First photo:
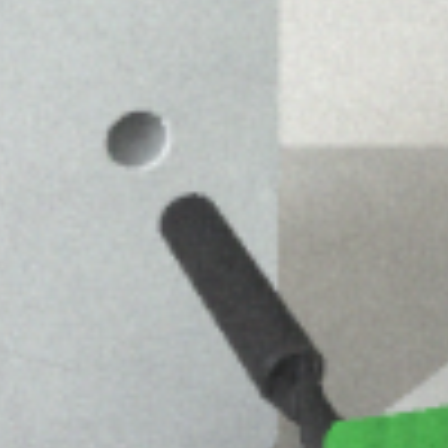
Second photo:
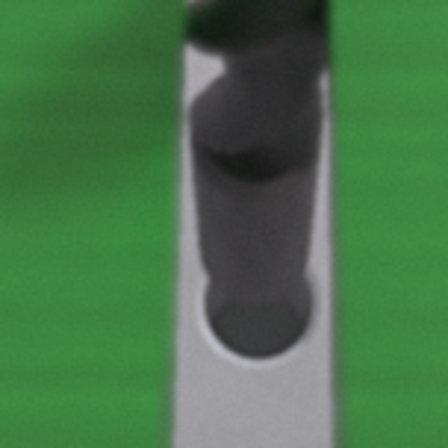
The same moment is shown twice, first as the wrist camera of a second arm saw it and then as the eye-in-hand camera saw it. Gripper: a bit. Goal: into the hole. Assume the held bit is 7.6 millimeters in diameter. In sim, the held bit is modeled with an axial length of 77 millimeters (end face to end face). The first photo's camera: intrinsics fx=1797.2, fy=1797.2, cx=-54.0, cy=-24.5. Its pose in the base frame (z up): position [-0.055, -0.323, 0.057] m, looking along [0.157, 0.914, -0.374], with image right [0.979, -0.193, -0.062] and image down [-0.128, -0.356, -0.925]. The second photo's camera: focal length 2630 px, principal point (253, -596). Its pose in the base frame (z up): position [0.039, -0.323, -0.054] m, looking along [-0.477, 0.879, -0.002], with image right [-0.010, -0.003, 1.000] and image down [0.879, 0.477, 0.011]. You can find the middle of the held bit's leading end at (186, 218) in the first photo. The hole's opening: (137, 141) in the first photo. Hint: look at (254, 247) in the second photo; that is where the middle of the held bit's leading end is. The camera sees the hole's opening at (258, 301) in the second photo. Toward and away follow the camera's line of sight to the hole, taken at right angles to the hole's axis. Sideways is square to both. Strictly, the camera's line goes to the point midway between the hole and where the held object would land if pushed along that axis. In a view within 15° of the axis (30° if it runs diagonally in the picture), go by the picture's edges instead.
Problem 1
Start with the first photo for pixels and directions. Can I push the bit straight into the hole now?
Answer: Yes. It's lined up and straight, so slide it straight in.

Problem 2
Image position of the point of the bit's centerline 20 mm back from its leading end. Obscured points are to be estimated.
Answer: (244, 304)

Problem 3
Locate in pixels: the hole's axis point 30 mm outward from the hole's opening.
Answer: (212, 254)

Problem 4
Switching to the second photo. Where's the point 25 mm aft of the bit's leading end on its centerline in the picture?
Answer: (255, 166)

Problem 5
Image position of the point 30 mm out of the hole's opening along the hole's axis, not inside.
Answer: (260, 218)

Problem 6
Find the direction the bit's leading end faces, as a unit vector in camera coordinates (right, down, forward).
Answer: [0.00, 0.47, 0.88]

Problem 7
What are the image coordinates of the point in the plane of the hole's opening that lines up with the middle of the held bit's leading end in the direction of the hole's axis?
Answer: (253, 301)

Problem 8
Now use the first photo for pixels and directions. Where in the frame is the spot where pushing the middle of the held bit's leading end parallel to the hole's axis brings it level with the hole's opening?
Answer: (137, 143)

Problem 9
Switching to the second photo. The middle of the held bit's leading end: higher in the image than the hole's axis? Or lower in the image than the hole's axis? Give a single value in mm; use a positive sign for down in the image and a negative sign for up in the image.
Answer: 0
